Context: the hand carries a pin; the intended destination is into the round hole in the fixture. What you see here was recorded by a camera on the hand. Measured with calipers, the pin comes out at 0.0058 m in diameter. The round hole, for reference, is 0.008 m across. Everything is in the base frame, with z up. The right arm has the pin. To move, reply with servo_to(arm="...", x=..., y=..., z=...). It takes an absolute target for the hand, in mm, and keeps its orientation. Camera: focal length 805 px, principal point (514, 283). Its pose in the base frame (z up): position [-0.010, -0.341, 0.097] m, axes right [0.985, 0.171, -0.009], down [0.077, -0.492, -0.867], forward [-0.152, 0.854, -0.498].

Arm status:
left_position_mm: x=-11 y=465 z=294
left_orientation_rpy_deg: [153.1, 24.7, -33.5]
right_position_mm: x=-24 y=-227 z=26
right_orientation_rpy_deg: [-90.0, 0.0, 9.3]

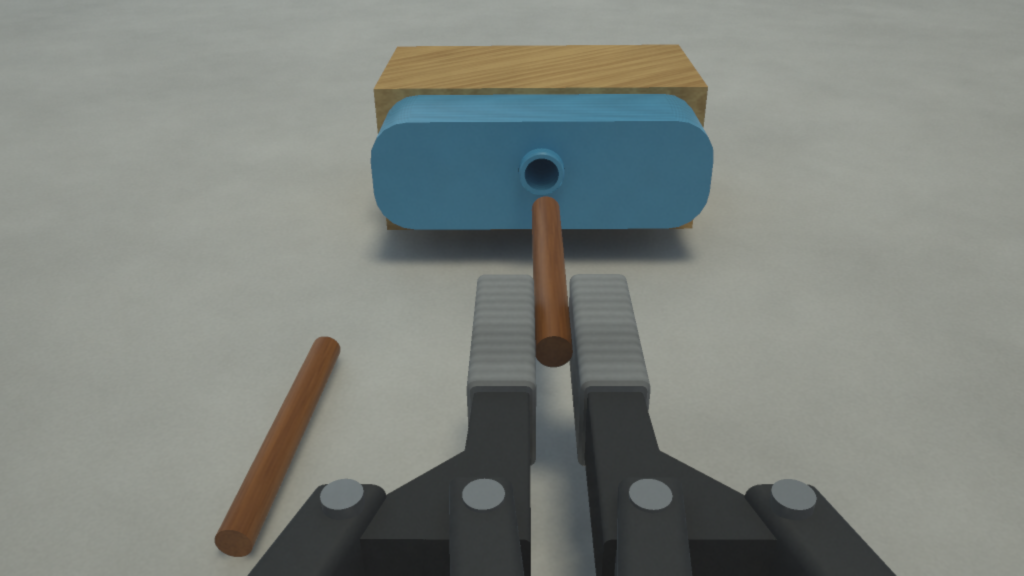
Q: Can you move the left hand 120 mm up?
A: servo_to(arm="left", x=-11, y=465, z=414)
